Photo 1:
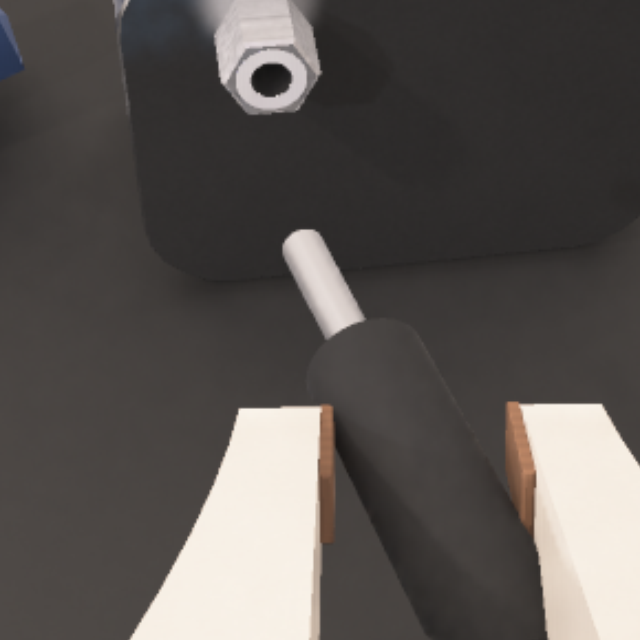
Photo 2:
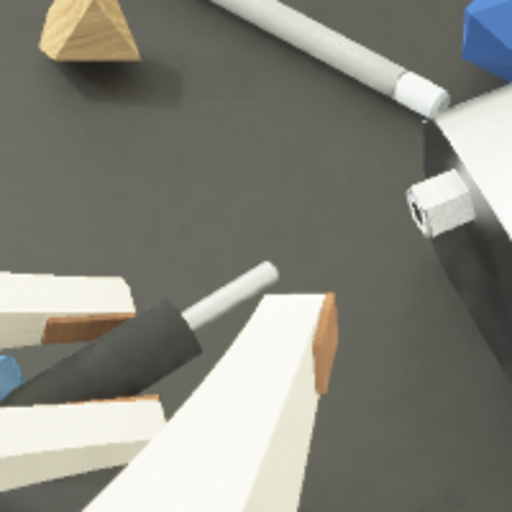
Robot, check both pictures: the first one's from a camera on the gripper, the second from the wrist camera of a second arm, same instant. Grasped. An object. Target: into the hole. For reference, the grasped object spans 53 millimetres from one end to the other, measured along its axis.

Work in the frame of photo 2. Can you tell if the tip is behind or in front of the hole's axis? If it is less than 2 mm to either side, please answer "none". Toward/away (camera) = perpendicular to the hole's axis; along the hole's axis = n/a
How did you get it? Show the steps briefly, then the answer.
Photo 2: tip at (274,269), hole at (418,213)
Photo 1: tip at (300,242), hole at (271,79)
Let g be the gap along the axis, d the offset away from photo 2's camera, and s the offset downward in photo 2
s ≈ -0.6 mm
In photo 2 it looks 26.0 mm out along the axis: 0.97 g + 0.23 d = 26.0
In photo 1 it looks 0.1 mm across the axis (right is positive): -0.61 d + 0.8 s = 0.1
Solving: g = 27.0 mm, d = -1.0 mm
=> none
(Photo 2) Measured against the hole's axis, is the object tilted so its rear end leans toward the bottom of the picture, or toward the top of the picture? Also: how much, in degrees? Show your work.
Tip at (274,269)
30 mm back along its center line: (118,365)
If it were straight, that would be at (103,340)
The difference has a component of 29.1 px toward the bottom of the picture
At about 6.23 px/mm, that's 29.1 / 6.23 = 4.7 mm
Its rear end leans asin(4.7 / 30) = 9° that way, so its tip points toward the top of the picture
=> down, 9°
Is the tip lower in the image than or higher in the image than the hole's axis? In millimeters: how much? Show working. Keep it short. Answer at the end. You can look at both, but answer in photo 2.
Tip at (274,269), hole at (418,213)
Gap along the axis ≈ 26.9 mm
Pushed straight in, it lands at (417,210)
Its miss has a component of 3.2 px toward the top of the picture
Scale that way ≈ 5.76 px/mm
Offset = 3.2 / 5.76 = 0.6 mm
=> higher, 0.6 mm
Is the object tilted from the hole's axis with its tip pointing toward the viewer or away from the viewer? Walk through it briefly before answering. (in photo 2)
If it were straight, the object would be seen about 84° from end-on
It's seen about 76° from end-on
Its rear end leans 84 - 76 = 8° toward the viewer, so its tip points away from the viewer
=> away
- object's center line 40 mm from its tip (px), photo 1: (458,546)
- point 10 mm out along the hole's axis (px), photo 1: (281,139)
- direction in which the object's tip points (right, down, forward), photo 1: [-0.35, -0.69, 0.63]
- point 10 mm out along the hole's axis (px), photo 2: (366,235)
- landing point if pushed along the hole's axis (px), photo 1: (270,71)
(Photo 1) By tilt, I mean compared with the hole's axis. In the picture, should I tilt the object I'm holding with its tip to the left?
No
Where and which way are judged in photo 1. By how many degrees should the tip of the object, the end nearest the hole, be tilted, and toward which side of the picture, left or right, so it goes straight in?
12° to the right
